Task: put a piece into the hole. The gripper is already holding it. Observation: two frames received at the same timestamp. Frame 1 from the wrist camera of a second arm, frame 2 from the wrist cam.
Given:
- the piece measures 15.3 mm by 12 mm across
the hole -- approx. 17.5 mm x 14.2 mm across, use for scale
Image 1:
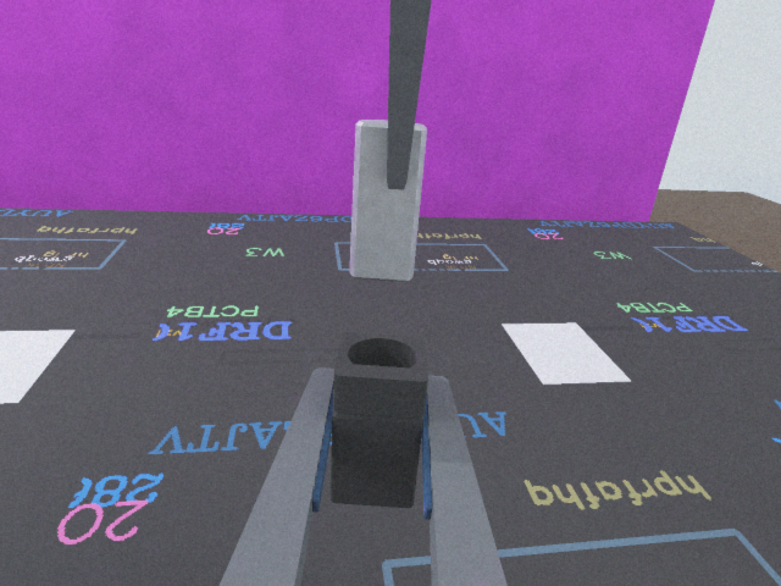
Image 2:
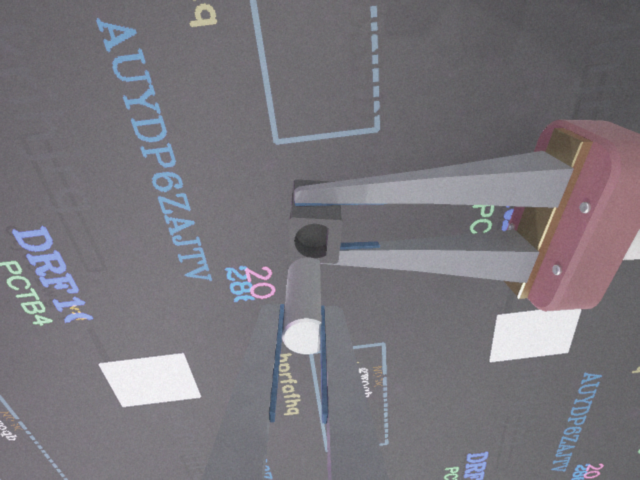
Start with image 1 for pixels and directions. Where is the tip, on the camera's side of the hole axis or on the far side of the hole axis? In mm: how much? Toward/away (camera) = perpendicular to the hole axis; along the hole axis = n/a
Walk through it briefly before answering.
Image 1: tip at (381, 275), hole at (382, 354)
Image 2: tip at (307, 272), hole at (314, 241)
Let g be the gap along the axis, d the offset away from image 1's camera, and s the offset to the right in image 1
s ≈ -1.7 mm
In image 1 it looks 18.9 mm out along the axis: 0.87 g + 0.5 d = 18.9
In image 2 it looks -2.7 mm across the axis (right is positive): -1.0 d + 0.06 s = -2.7
Solving: g = 20.2 mm, d = 2.6 mm
So: Far side, 2.6 mm
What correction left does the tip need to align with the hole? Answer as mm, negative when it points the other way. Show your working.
Tip at (381, 275), hole at (382, 354)
Gap along the axis ≈ 20.3 mm
Pushed straight in, it lands at (376, 349)
Its miss has a component of 6.7 px left
Scale that way ≈ 3.96 px/mm
Offset = 6.7 / 3.96 = 1.7 mm
So: -1.7
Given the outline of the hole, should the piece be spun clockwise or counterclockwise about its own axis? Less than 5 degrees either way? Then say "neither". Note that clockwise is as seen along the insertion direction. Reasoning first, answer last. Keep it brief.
Across its tip, its midline runs from (352, 273) to (410, 276)
Matched to the hole, that would run from (352, 272) to (410, 277)
So it's rolled about 1° counterclockwise
So: neither
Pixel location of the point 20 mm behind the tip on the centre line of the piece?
(387, 191)
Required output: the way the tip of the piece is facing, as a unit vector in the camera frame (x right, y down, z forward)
[-0.07, 0.92, 0.39]
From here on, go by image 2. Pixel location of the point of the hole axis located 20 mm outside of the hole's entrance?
(314, 269)
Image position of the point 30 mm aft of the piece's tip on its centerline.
(306, 327)
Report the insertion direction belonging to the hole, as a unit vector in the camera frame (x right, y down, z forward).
[-0.01, -0.53, 0.85]
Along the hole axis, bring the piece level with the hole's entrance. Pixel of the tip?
(308, 244)
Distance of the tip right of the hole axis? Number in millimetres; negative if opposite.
-2.7
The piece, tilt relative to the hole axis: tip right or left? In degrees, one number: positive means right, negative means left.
0
